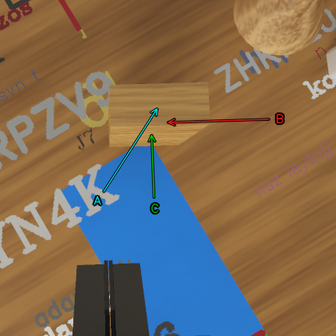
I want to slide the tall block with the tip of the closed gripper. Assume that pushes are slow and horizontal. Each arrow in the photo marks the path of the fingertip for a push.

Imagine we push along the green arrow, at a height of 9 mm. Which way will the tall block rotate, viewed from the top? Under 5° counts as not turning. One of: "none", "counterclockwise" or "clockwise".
counterclockwise
